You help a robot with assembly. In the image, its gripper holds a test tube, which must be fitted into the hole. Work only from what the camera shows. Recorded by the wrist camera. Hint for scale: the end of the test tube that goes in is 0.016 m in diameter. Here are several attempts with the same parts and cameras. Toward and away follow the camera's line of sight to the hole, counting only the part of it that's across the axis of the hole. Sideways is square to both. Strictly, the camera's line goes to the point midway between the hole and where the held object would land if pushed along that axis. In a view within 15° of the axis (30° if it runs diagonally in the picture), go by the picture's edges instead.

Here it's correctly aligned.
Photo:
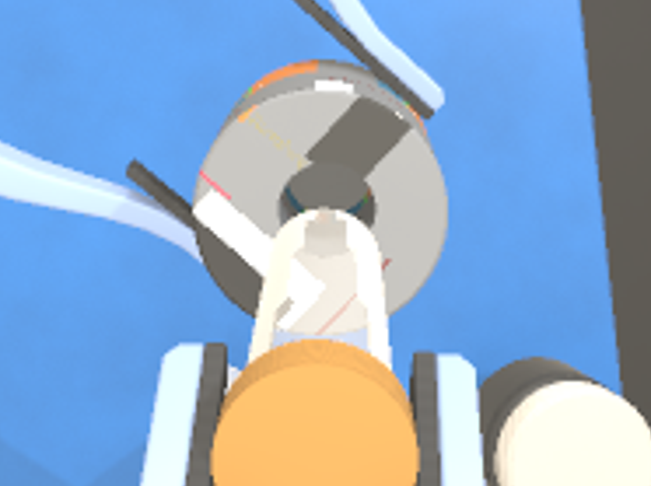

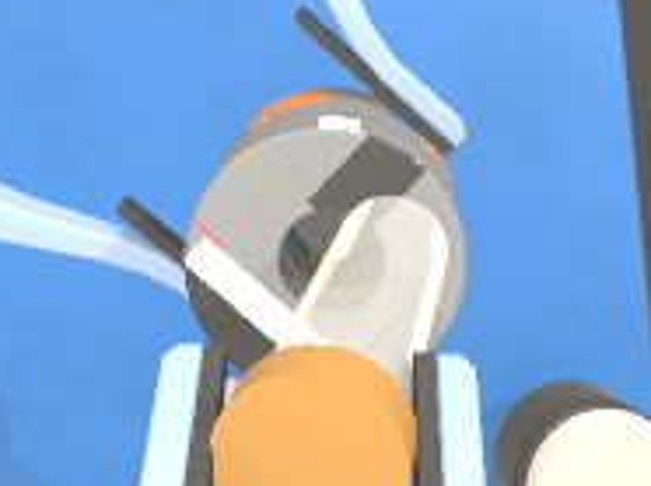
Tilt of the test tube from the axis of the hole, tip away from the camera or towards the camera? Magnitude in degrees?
Towards, 3°

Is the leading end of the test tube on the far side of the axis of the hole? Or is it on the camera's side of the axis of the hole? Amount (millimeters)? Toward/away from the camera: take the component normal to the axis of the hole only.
Camera's side, 5.5 mm

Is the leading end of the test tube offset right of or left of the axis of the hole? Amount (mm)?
Right, 9.0 mm

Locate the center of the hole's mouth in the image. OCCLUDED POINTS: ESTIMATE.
(331, 260)

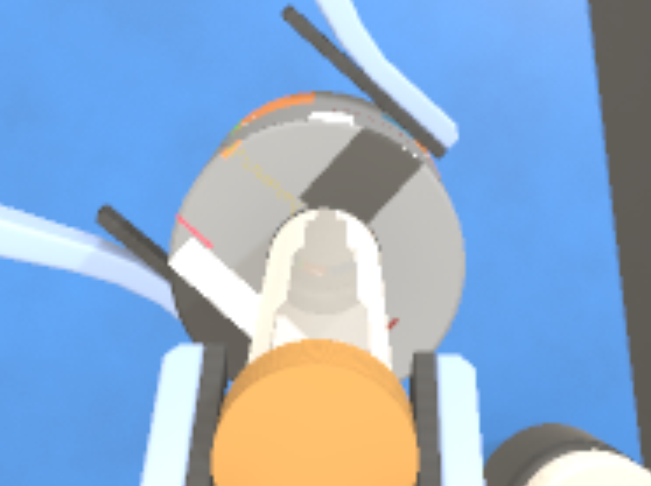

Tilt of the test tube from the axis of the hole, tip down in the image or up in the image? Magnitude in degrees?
Up, 3°

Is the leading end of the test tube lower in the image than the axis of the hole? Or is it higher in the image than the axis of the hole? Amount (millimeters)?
Higher, 0.1 mm

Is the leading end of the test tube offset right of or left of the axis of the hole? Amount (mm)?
0.0 mm

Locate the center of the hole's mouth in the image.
(324, 260)

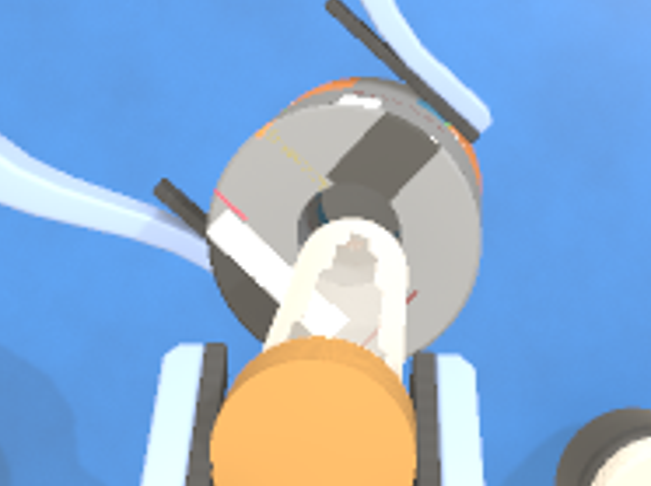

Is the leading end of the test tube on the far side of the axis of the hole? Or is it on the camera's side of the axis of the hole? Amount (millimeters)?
Far side, 1.0 mm

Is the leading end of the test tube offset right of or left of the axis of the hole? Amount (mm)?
Right, 2.6 mm

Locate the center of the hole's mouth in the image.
(349, 235)

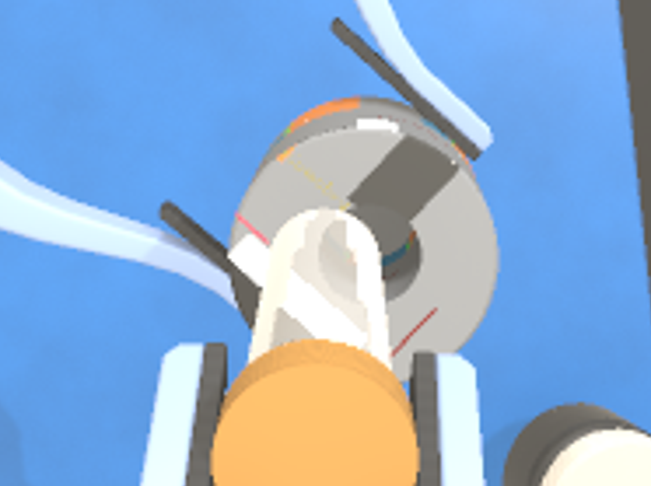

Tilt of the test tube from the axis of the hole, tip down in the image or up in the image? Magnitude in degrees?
Up, 2°

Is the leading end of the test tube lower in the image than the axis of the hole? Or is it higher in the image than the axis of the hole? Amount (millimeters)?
Higher, 3.9 mm

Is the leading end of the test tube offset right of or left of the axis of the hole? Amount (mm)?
Left, 6.6 mm

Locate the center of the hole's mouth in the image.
(370, 255)

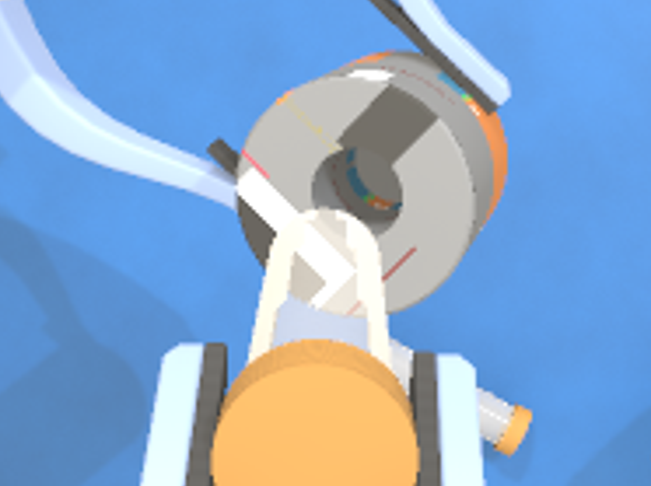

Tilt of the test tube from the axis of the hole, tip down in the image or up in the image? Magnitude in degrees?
0°

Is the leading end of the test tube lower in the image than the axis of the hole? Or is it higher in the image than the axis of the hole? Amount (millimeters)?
Lower, 1.3 mm

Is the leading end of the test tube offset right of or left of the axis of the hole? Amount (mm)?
Right, 5.0 mm

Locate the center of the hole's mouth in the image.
(356, 194)
